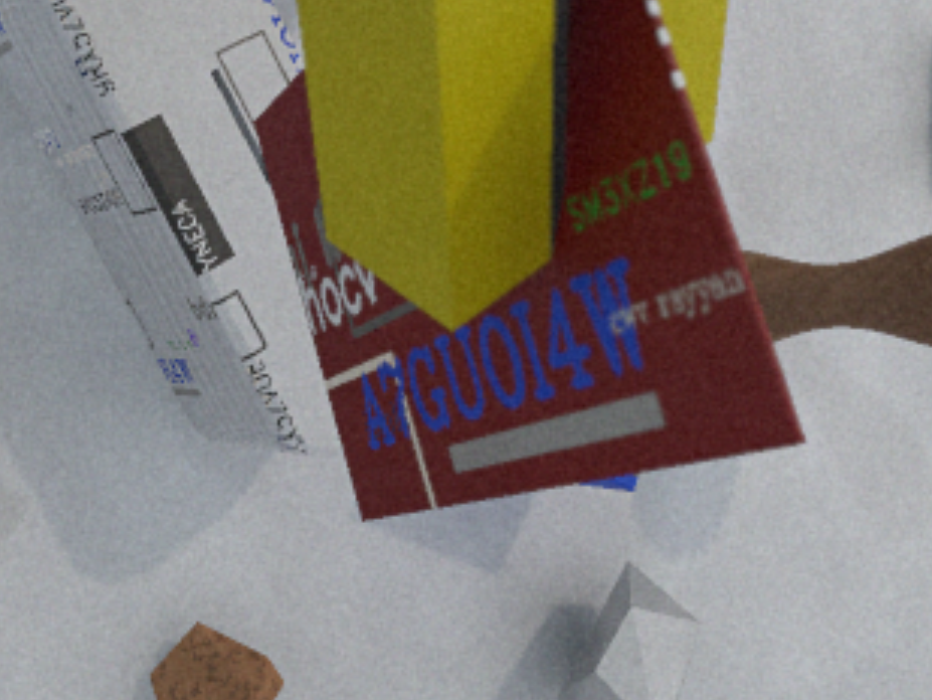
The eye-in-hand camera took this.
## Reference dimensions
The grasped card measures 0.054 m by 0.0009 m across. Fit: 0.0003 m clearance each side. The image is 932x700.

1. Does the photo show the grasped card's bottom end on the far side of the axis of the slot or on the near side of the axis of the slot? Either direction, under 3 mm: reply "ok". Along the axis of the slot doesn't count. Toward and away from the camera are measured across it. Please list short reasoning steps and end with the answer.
Tip at [308, 315], slot at [296, 230]
Gap along the axis ≈ 26.1 mm
Pushed straight in, it lands at [227, 319]
Its miss has a component of 77.2 px to the near side
Scale that way ≈ 6.19 px/mm
Offset = 77.2 / 6.19 = 12.5 mm
Answer: Near side
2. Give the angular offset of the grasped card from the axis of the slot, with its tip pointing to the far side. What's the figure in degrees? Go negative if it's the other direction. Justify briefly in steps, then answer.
Tip at [308, 315]
50 mm back along its center line: [477, 216]
If it were straight, that would be at [538, 304]
The difference has a component of 44.2 px to the near side
At about 8.17 px/mm, that's 44.2 / 8.17 = 5.4 mm
Its rear end leans asin(5.4 / 50) = 6° that way, so its tip points to the far side
Answer: 6
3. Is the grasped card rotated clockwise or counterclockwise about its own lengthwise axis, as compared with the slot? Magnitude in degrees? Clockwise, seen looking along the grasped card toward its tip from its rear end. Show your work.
Across its tip, its midline runs from [258, 131] to [362, 509]
Matched to the slot, that would run from [203, 149] to [414, 481]
So it's rolled about 18° clockwise
Answer: Clockwise, 18°
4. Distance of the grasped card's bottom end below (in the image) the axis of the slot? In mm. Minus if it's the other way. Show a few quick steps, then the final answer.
Tip at [308, 315], slot at [296, 230]
Gap along the axis ≈ 26.1 mm
Pushed straight in, it lands at [227, 319]
Its miss has a component of 80.8 px toward the bottom of the picture
Scale that way ≈ 6.7 px/mm
Offset = 80.8 / 6.7 = 12.1 mm
Answer: 12.1
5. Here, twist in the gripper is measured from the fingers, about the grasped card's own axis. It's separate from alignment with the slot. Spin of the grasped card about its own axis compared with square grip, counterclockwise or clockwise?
Clockwise
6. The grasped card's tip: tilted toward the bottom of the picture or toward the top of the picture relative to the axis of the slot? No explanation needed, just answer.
Down
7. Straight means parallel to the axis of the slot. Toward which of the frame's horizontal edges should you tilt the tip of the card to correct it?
Toward the top edge
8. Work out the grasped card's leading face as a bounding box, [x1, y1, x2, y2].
[255, 130, 365, 510]
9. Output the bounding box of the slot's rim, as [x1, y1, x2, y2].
[213, 73, 376, 380]
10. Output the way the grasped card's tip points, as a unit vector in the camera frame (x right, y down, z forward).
[-0.47, 0.31, 0.82]
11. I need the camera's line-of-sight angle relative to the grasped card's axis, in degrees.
22°
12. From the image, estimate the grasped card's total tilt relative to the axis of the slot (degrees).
12°
